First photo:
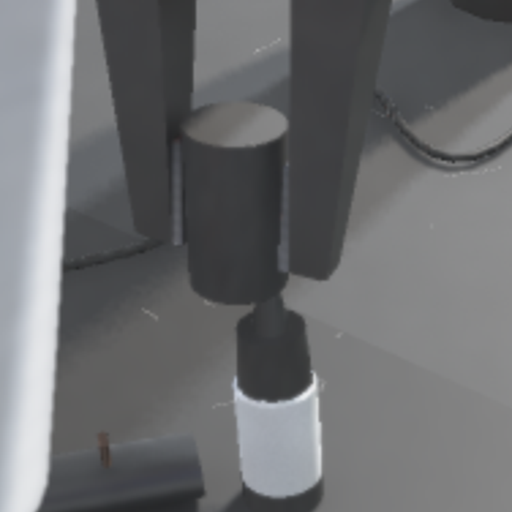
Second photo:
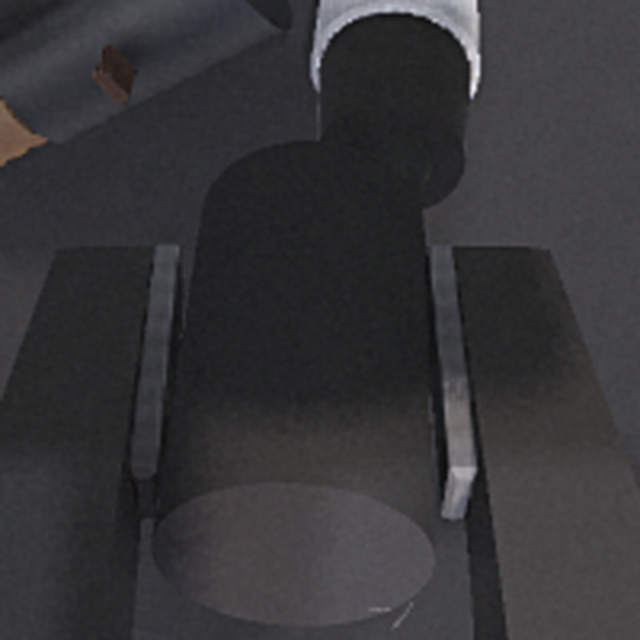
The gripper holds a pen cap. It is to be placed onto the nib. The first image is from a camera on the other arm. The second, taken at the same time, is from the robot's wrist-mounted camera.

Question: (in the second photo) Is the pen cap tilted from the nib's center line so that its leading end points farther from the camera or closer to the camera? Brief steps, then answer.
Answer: Leading end at (312, 224)
20 mm back along its center line: (300, 435)
If it were straight, that would be at (286, 440)
The difference has a component of 5.8 px closer to the camera
At about 8.57 px/mm, that's 5.8 / 8.57 = 0.7 mm
Its tail end leans asin(0.7 / 20) = 2° that way, so its leading end points farther from the camera
Answer: farther

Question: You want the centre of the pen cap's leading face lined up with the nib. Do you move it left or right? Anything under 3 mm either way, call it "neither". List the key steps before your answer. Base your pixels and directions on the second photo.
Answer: Leading end at (312, 224), nib at (386, 228)
Gap along the axis ≈ 0.6 mm
Pushed straight on, it lands at (313, 219)
Its miss has a component of 73.4 px left
Scale that way ≈ 12.99 px/mm
Offset = 73.4 / 12.99 = 5.7 mm
Answer: right

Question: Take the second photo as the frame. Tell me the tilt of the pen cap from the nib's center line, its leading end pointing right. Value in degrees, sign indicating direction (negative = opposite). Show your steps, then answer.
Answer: Leading end at (312, 224)
20 mm back along its center line: (300, 435)
If it were straight, that would be at (286, 440)
The difference has a component of 13.4 px right
At about 15.29 px/mm, that's 13.4 / 15.29 = 0.9 mm
Its tail end leans asin(0.9 / 20) = 3° that way, so its leading end points left
Answer: -3
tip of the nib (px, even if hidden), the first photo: (268, 289)
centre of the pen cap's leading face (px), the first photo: (238, 280)
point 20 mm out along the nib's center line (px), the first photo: (260, 186)
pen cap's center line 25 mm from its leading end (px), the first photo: (235, 149)
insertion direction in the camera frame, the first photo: [0.01, 0.81, 0.58]
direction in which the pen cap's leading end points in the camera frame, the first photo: [-0.04, 0.82, 0.57]
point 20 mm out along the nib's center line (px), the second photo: (372, 443)
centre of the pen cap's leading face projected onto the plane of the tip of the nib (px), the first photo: (239, 282)
